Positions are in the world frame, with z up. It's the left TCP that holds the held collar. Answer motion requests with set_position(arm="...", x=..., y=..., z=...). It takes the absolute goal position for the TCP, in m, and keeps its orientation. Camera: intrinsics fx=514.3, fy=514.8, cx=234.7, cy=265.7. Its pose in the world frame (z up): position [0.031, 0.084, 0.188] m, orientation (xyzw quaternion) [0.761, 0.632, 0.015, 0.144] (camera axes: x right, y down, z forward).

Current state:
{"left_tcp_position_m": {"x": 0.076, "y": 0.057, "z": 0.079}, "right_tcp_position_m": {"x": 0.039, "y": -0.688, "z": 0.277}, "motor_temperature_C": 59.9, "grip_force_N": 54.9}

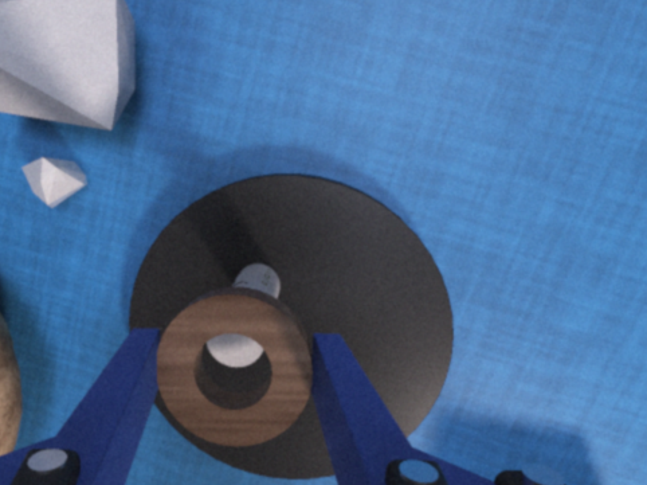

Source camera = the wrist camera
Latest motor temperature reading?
59.9 C

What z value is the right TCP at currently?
0.277

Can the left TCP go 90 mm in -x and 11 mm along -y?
set_position(arm="left", x=-0.014, y=0.046, z=0.079)
